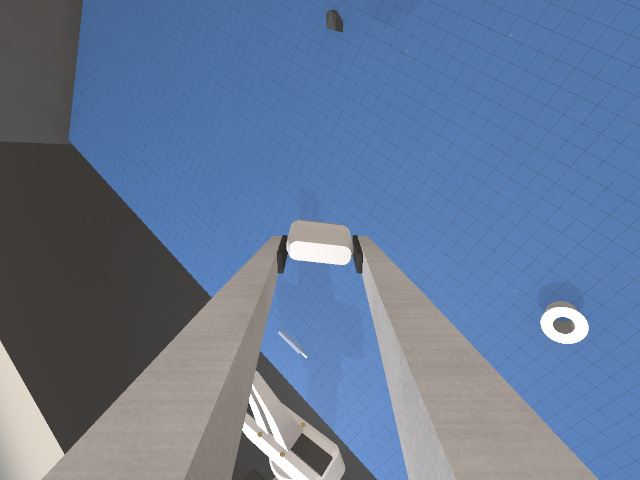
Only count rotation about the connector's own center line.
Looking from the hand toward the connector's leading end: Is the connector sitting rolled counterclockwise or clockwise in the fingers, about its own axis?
clockwise

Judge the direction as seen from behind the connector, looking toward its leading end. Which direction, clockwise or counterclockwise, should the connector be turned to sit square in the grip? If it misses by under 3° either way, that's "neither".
counterclockwise
